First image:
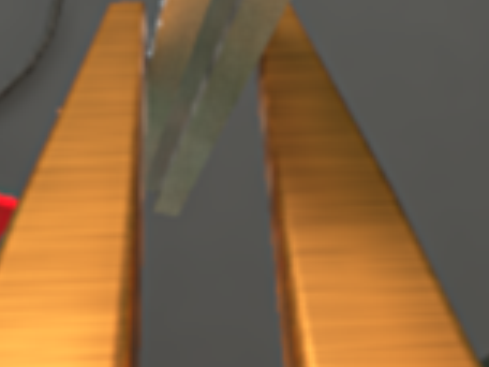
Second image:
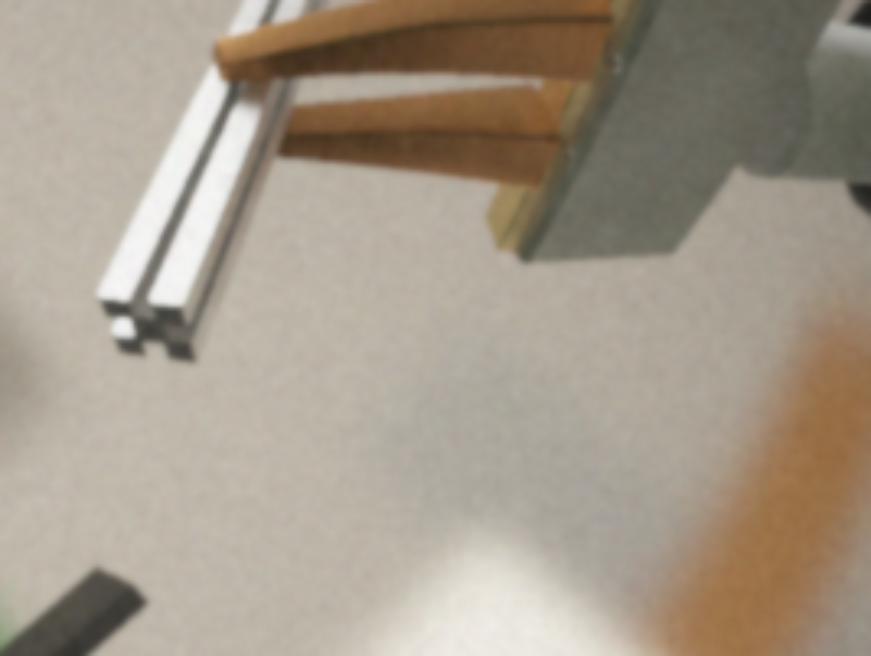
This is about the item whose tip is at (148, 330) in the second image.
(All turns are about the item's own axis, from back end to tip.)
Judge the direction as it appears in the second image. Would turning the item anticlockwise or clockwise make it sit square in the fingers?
Clockwise

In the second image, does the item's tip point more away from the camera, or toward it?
Toward
